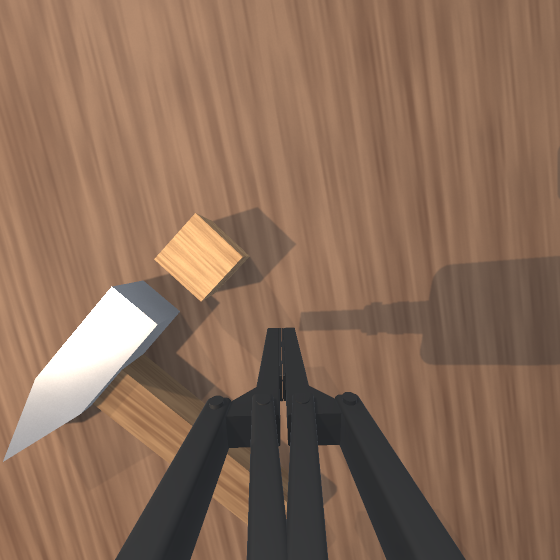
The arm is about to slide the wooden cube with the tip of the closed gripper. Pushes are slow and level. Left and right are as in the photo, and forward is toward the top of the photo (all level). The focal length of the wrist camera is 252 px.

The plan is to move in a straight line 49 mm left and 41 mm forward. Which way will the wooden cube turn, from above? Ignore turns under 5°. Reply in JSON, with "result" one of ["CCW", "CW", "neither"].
{"result": "CW"}
